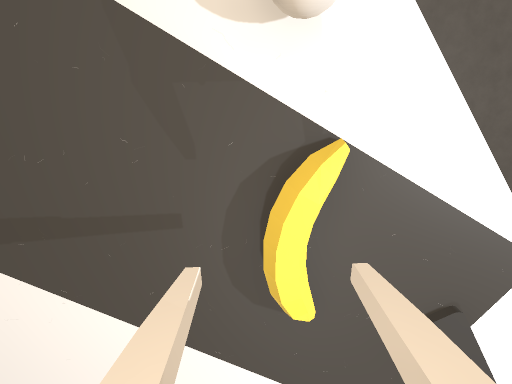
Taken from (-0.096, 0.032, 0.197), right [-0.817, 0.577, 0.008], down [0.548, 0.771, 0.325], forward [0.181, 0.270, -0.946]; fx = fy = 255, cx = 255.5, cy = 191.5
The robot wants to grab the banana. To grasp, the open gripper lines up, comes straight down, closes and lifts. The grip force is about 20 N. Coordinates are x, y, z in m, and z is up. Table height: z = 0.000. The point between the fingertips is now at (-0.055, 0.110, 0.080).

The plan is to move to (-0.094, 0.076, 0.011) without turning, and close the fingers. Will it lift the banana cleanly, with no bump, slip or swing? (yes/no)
no

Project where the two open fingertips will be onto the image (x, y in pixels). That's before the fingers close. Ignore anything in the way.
(230, 158) and (341, 156)
